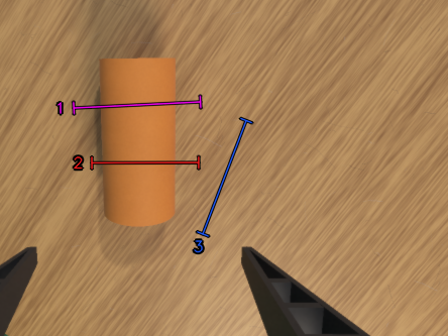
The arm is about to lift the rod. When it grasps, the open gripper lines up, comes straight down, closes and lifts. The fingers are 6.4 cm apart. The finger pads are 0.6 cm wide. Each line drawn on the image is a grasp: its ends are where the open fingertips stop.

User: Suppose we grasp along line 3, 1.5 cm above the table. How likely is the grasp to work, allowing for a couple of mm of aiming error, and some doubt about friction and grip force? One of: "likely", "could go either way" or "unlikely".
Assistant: unlikely
